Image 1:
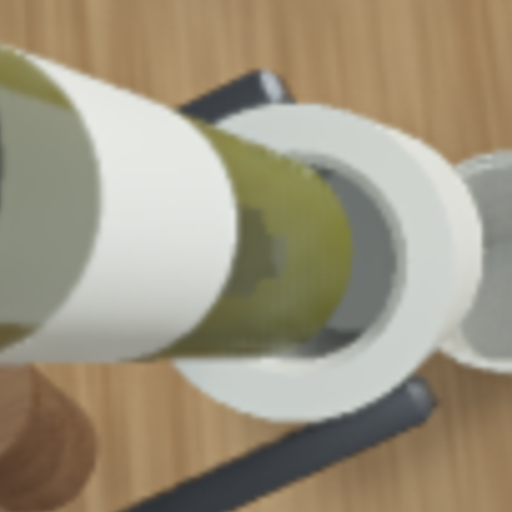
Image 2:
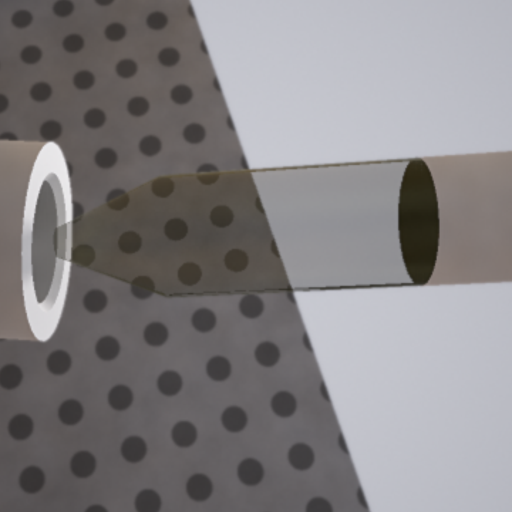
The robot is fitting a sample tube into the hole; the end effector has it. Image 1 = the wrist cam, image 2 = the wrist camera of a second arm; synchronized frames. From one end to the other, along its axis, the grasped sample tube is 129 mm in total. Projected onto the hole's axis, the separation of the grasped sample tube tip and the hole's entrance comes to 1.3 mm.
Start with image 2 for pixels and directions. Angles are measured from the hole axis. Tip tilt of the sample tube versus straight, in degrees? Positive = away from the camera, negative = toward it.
+4°
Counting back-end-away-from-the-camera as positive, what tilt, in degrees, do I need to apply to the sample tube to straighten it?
4 degrees
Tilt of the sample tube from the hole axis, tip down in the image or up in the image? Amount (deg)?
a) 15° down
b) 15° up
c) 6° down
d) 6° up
c
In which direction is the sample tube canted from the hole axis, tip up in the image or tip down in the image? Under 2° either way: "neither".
Down
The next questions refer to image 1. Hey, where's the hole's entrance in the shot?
(294, 262)
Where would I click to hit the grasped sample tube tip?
(294, 261)
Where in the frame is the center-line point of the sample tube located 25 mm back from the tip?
(234, 251)
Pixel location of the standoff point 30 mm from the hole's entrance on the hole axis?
(250, 270)
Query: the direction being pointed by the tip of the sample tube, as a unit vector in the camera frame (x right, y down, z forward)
[0.17, 0.04, 0.98]
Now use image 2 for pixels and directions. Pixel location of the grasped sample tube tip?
(58, 242)
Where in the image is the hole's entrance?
(51, 242)
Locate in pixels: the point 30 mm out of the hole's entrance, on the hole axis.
(213, 251)
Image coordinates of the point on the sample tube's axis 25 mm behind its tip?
(192, 235)
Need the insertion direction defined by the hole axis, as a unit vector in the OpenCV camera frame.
[-1.00, -0.05, 0.04]
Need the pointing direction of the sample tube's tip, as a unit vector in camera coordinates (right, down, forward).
[-0.99, 0.05, 0.10]
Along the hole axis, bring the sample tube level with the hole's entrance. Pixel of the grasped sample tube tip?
(51, 242)
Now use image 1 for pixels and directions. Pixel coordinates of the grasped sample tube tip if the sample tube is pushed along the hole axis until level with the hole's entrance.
(296, 261)
